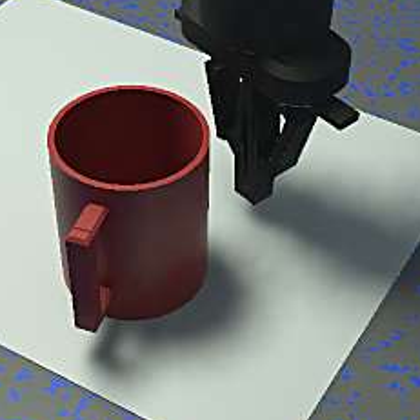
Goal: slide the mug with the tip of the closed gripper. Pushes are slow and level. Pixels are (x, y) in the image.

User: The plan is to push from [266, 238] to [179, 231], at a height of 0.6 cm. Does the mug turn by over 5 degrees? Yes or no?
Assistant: Yes
